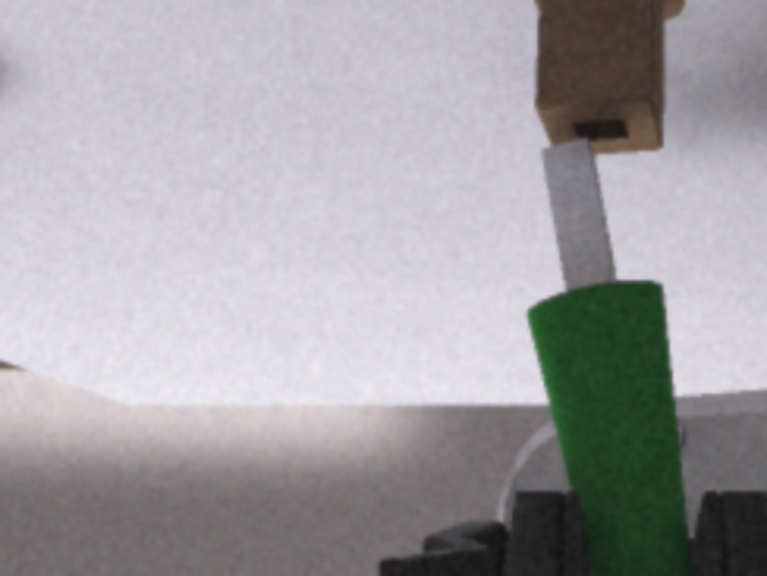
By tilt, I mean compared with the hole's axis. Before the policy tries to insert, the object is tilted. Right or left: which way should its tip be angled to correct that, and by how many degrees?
Right, 11 degrees
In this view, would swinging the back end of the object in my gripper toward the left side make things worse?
No
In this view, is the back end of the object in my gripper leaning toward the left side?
No
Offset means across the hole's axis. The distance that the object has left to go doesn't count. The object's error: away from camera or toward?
Away from the camera.
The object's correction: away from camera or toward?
Toward the camera.
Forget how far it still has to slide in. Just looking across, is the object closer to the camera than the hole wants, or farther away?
farther away
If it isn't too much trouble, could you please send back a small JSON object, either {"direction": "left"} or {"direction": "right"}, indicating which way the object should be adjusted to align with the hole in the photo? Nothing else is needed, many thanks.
{"direction": "right"}
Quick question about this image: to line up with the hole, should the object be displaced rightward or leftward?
It should be displaced rightward.
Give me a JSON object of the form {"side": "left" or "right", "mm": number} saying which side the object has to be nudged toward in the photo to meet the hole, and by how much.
{"side": "right", "mm": 3}
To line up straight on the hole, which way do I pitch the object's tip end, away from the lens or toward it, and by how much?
Away from the lens, 5°
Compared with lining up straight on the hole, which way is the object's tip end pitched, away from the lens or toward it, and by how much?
Toward the lens, 5°
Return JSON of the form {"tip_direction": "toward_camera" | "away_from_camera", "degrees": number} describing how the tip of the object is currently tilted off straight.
{"tip_direction": "toward_camera", "degrees": 5}
